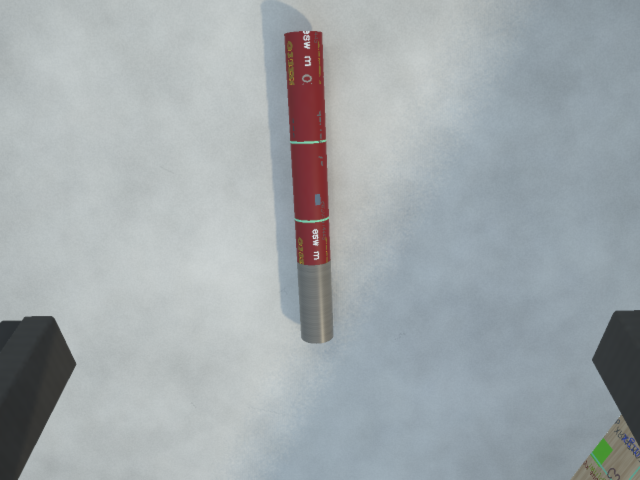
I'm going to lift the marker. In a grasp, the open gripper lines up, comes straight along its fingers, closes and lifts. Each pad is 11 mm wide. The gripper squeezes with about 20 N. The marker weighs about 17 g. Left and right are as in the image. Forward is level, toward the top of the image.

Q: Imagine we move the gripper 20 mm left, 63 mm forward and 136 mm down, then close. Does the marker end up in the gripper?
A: Yes

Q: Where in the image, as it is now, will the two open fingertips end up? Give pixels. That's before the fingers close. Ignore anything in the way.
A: [161, 47] and [401, 42]
